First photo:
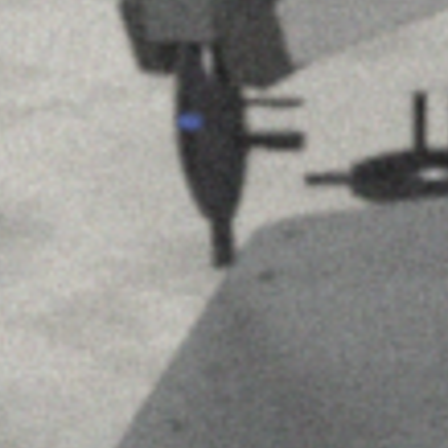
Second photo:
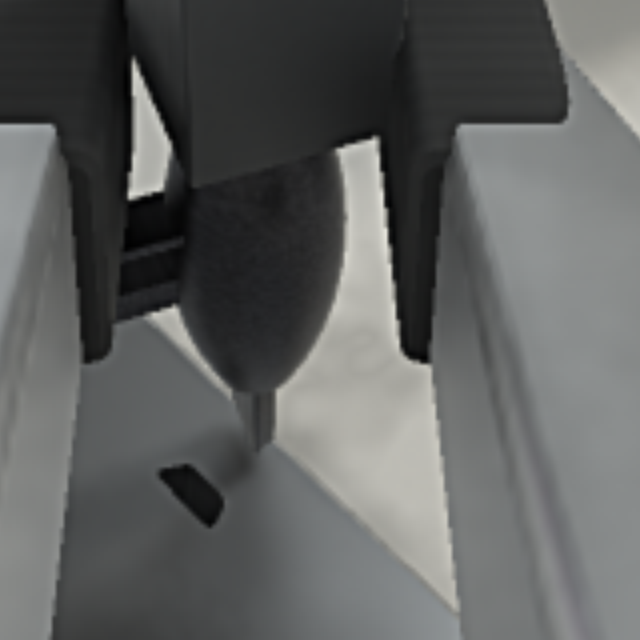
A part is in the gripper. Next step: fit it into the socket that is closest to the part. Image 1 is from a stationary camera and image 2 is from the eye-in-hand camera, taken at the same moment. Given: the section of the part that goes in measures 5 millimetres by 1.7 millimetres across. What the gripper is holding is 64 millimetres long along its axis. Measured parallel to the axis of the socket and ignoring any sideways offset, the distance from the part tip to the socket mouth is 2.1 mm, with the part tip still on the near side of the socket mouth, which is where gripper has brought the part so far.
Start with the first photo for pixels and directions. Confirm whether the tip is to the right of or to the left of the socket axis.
left
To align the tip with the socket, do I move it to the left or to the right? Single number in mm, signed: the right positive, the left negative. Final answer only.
+5.8
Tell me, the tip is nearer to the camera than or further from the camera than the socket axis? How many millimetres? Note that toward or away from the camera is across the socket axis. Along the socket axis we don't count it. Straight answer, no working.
further, 0.6 mm
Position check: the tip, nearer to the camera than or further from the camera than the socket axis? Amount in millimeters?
further, 0.6 mm
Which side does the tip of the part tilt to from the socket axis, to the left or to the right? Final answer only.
left
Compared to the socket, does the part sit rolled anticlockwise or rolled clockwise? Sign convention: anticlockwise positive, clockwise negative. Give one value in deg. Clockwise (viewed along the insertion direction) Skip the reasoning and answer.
-21
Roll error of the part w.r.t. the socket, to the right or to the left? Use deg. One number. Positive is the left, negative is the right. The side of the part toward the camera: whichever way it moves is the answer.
+21
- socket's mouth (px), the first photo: (266, 275)
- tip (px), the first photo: (223, 267)
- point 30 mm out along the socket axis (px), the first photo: (233, 71)
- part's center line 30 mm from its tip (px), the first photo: (205, 60)
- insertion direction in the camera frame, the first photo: [0.18, 0.96, 0.21]
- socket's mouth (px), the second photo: (194, 491)
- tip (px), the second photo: (254, 421)
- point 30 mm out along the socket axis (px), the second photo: (203, 185)
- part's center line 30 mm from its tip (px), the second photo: (254, 128)
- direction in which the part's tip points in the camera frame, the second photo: [0.00, 0.65, 0.76]
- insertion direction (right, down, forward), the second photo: [-0.04, 0.69, 0.72]
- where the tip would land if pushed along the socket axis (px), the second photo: (253, 438)
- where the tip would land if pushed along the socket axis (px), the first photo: (226, 281)
